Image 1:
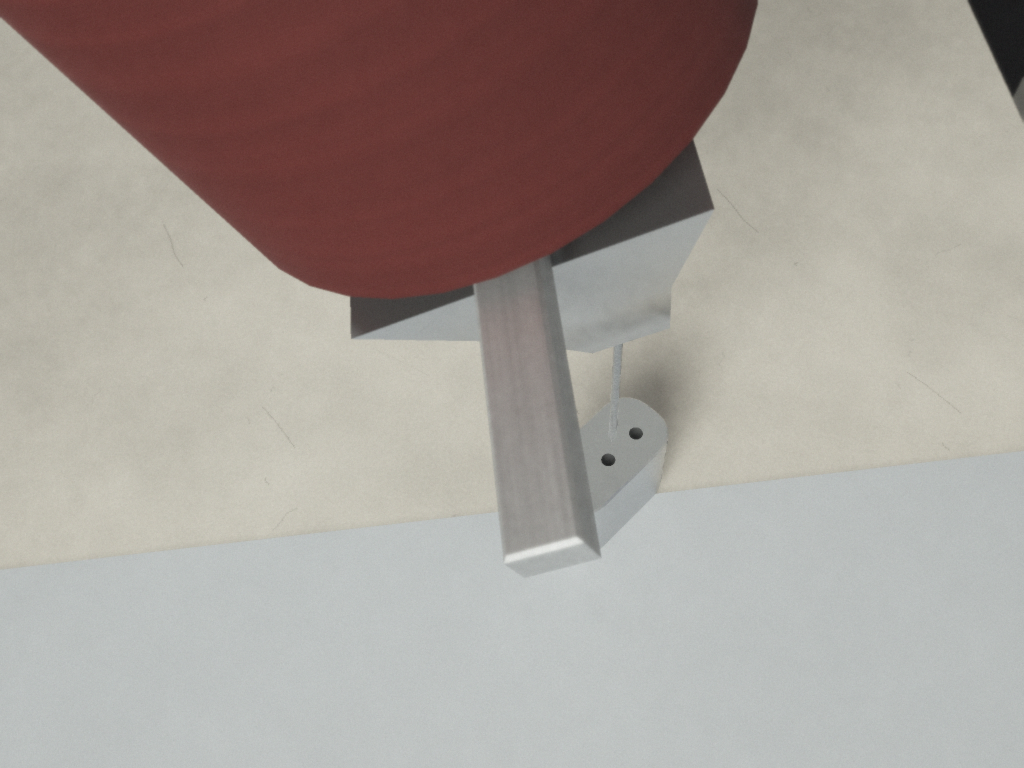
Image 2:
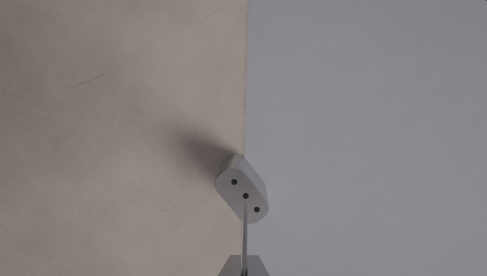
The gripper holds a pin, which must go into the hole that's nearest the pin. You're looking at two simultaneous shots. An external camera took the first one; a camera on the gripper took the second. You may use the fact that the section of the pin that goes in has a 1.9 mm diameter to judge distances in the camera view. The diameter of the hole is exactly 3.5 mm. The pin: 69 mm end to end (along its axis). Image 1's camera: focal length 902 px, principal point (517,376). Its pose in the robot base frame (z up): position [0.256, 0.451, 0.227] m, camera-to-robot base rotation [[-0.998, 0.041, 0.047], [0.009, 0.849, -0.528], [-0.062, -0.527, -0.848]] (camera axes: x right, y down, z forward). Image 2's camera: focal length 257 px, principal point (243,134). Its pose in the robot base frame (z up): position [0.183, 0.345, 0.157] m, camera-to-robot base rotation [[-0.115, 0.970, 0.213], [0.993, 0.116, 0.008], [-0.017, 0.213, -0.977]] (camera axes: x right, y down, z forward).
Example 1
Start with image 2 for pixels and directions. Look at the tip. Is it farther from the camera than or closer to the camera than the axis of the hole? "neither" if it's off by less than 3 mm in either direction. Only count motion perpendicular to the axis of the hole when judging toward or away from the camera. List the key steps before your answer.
Image 2: tip at (245,203), hole at (245,195)
Image 1: tip at (612,441), hole at (608,459)
Let g be the gap along the axis, d the offset away from image 2's camera, and s the offset to the right in image 2
s ≈ 0.2 mm
In image 2 it looks 3.7 mm out along the axis: 0.43 g + 0.9 d = 3.7
In image 1 it looks 4.4 mm out along the axis: 0.45 g - 0.19 d - 0.87 s = 4.4
Solving: g = 9.9 mm, d = -0.6 mm
Answer: neither
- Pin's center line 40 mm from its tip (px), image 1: (618,347)
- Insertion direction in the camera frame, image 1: [0.06, 0.53, 0.85]
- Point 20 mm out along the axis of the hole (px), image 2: (245,214)
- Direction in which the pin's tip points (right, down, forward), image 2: [0.02, -0.21, 0.98]
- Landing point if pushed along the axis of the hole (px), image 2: (246,194)
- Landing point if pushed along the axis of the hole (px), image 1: (611,460)
